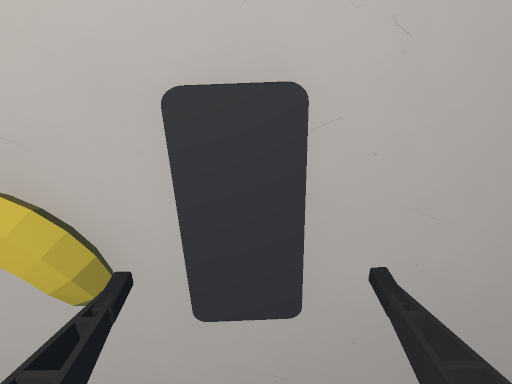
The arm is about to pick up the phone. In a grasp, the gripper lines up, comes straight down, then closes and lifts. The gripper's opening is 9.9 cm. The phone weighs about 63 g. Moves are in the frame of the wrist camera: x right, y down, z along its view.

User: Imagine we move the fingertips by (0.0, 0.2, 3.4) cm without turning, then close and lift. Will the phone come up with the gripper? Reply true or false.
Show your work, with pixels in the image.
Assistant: Open fingertips: (158, 263) and (346, 260)
Their height above the table: 1.9 cm
Way in: clear.
Between the pads: nothing. They close 1.1 cm short of it.
Answer: false

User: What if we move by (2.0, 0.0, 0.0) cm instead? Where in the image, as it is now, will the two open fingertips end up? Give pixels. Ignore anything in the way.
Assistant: (179, 277) and (414, 273)
